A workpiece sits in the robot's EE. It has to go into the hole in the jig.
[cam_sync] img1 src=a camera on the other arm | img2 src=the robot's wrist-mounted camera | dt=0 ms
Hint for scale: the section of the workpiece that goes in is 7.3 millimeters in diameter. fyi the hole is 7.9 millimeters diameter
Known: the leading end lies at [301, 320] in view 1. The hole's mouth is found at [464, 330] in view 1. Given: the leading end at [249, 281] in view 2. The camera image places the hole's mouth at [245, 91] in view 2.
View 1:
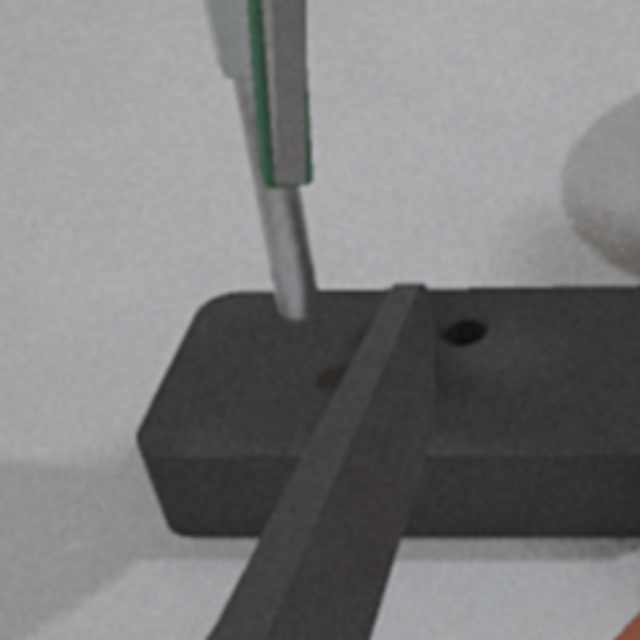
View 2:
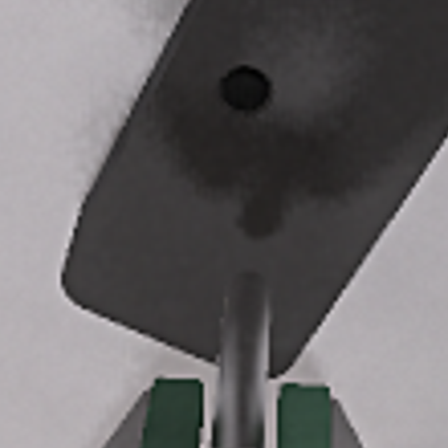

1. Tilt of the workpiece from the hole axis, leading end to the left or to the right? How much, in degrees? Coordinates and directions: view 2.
0 deg
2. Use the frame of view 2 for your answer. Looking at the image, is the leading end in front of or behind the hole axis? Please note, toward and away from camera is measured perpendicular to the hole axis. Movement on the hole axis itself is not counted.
behind
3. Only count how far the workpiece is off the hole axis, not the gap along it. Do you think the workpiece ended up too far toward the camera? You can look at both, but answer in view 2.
No
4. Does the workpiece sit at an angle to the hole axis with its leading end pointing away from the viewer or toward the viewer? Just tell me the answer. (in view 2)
away
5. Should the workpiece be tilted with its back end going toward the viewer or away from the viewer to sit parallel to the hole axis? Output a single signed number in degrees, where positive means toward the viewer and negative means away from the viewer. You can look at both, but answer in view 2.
-3
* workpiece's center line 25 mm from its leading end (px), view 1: [279, 196]
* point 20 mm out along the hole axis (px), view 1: [447, 240]
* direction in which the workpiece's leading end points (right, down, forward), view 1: [0.01, 0.81, 0.59]
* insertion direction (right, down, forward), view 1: [0.07, 0.80, 0.60]
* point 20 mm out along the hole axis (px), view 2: [238, 152]
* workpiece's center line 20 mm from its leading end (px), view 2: [244, 351]
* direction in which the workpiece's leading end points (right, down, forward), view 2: [0.01, -0.44, 0.90]
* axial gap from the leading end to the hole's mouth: 13 mm
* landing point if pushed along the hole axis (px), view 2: [252, 235]
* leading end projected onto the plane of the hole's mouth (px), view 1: [317, 380]
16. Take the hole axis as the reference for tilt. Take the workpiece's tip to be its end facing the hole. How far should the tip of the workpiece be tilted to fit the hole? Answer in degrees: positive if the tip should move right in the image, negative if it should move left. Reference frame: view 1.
+3°
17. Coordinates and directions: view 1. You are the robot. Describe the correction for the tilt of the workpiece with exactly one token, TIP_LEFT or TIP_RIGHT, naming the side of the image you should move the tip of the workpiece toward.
TIP_RIGHT
